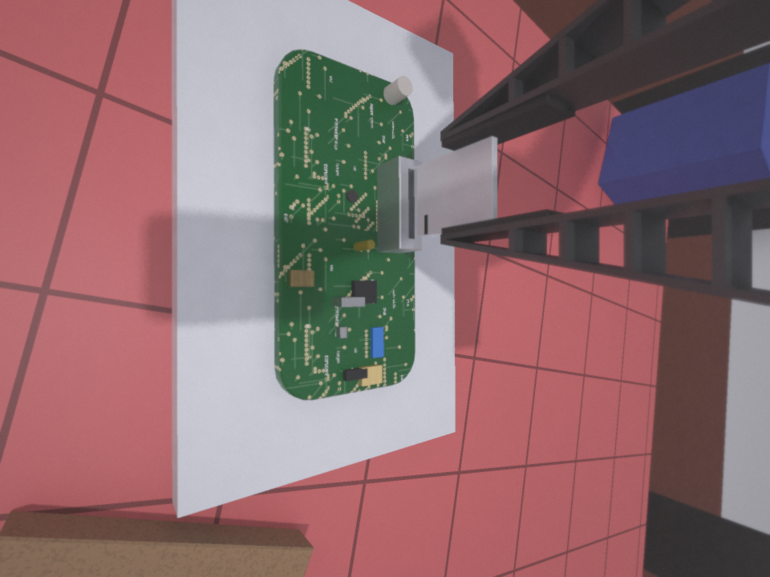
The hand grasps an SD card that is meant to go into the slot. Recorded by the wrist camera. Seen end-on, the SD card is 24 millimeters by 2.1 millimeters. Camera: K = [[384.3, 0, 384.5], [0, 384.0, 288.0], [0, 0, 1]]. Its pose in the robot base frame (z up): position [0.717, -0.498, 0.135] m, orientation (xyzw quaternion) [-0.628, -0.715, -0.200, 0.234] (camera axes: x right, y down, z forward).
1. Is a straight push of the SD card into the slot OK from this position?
Yes. It's lined up and straight, so push it straight in.

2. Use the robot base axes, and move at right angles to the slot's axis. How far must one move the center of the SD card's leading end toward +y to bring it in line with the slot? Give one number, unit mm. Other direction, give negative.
0.0

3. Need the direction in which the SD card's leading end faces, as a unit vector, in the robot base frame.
[-0.01, 0.00, -1.00]

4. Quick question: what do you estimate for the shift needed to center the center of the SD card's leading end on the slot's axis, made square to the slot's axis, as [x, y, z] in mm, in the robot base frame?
[0.1, 0.0, 0.0]
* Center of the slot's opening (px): [411, 203]
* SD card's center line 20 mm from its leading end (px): [462, 189]
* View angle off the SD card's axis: 42°
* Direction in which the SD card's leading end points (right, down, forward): [-0.59, 0.00, 0.81]
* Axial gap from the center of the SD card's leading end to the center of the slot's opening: 4.1 mm
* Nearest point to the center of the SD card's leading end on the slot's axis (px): [419, 201]
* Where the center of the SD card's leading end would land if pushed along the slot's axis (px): [411, 203]
